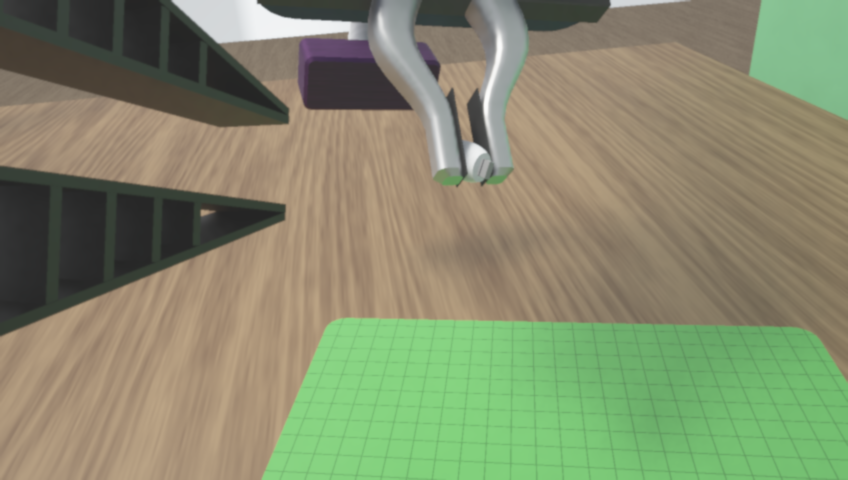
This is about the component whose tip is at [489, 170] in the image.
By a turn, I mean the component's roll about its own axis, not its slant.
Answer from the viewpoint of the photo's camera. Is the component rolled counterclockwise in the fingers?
No
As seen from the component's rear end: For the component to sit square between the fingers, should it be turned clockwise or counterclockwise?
Clockwise
